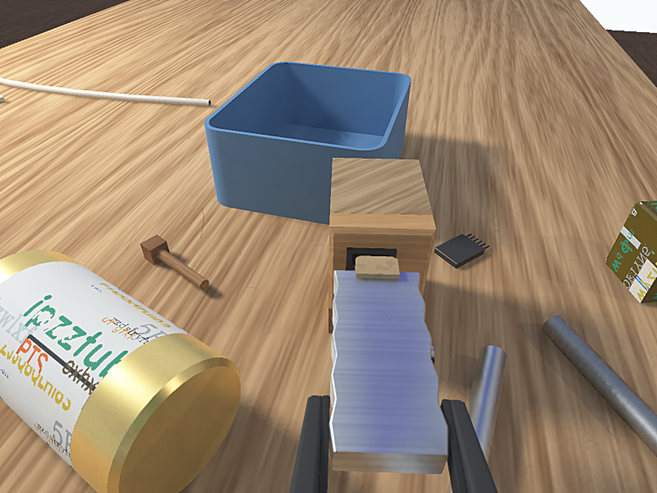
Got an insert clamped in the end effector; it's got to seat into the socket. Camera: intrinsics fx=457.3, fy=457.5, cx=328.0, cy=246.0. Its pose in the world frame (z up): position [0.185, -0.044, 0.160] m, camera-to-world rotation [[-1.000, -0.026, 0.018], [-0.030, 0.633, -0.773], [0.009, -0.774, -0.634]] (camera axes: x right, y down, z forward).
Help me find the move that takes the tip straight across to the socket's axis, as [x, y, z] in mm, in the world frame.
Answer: [0.3, 0.0, -10.9]
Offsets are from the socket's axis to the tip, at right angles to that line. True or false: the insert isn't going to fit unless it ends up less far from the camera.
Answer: False
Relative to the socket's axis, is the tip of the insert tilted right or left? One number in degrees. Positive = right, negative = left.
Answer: 0
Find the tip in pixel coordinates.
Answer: (374, 268)
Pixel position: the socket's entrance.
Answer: (370, 269)
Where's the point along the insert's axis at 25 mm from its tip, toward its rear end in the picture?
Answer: (379, 327)
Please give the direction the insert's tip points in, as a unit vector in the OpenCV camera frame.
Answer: [0.03, -0.63, 0.77]
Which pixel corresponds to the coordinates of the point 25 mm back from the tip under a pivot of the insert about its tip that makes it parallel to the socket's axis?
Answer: (379, 327)
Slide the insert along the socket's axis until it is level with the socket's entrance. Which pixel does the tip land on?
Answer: (373, 246)
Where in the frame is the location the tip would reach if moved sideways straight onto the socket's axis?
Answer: (371, 292)
